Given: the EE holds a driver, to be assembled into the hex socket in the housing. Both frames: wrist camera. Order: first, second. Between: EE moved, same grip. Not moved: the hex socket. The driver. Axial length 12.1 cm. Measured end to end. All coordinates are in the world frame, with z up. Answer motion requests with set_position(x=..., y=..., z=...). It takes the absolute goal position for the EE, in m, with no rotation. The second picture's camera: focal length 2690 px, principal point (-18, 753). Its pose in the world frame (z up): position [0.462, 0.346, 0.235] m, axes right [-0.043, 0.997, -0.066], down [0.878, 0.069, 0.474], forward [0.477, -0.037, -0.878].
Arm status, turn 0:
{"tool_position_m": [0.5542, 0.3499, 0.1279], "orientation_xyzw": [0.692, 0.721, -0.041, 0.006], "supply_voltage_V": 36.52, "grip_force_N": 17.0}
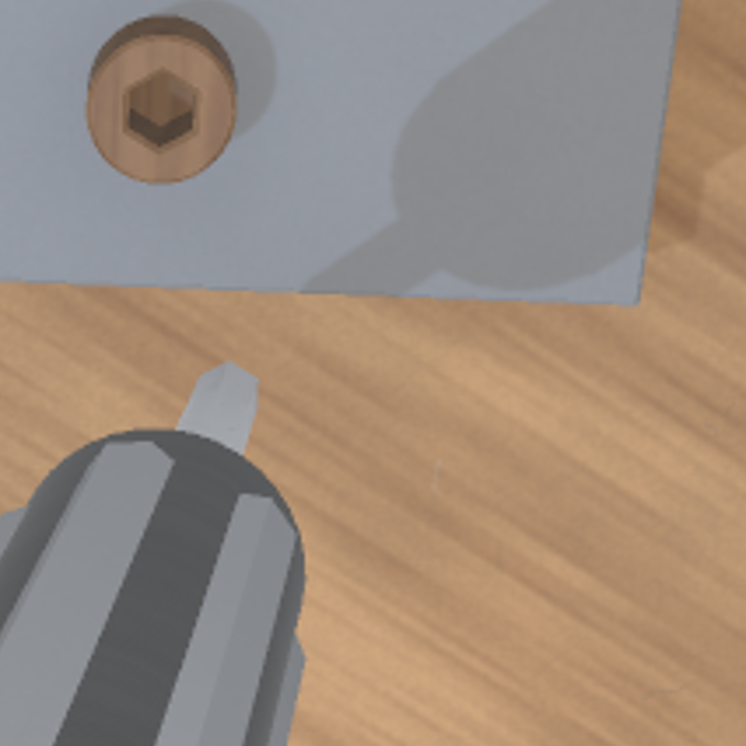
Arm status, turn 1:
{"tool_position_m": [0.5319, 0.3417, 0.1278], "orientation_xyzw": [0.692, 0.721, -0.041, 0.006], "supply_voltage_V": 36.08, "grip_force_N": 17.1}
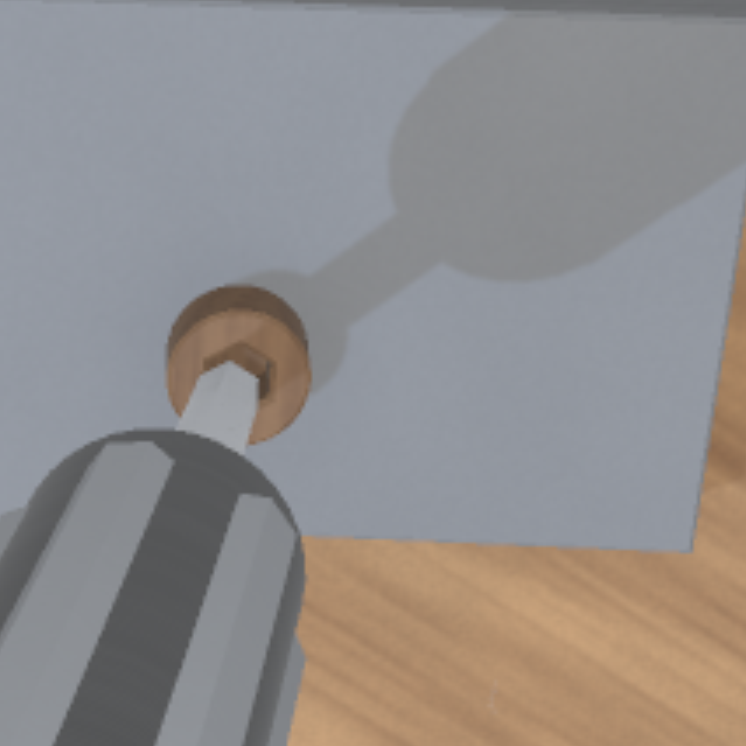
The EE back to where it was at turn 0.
set_position(x=0.5542, y=0.3499, z=0.1279)
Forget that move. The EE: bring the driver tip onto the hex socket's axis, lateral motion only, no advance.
set_position(x=0.5315, y=0.3425, z=0.1278)
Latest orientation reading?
[0.692, 0.721, -0.041, 0.006]
